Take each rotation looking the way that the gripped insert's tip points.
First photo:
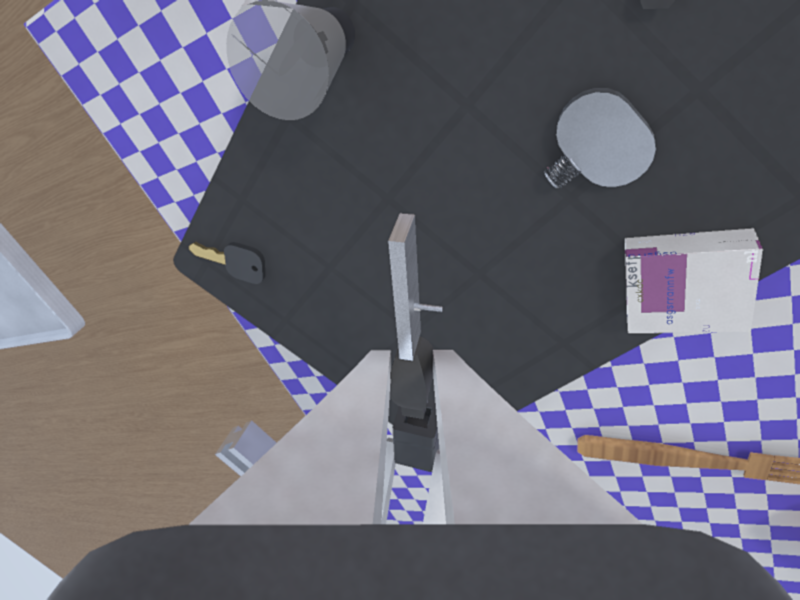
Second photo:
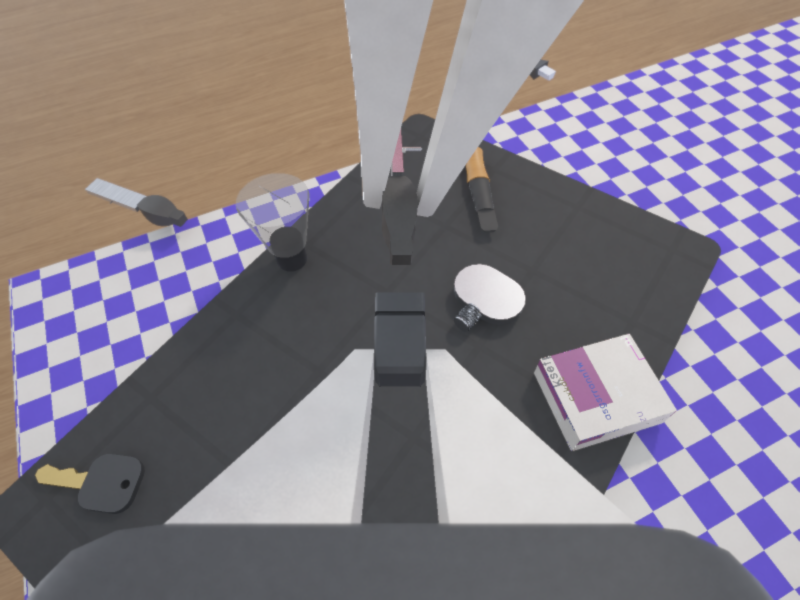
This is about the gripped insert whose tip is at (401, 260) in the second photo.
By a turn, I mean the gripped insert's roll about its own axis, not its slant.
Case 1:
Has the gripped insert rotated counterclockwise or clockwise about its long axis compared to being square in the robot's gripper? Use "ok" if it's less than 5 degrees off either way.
clockwise
